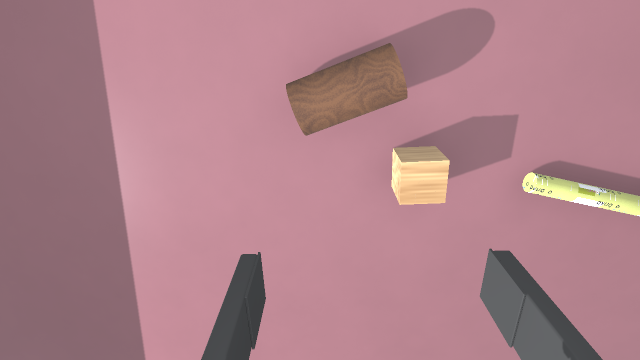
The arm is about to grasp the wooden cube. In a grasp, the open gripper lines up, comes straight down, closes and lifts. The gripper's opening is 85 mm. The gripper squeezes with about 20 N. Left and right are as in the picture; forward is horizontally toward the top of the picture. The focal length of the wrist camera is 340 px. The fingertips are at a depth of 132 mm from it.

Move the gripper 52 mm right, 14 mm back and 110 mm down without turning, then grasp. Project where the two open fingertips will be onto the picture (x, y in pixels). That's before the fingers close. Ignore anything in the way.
(364, 190) and (486, 188)

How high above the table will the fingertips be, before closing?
42 mm

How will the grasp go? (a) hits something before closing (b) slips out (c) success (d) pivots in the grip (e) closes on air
e
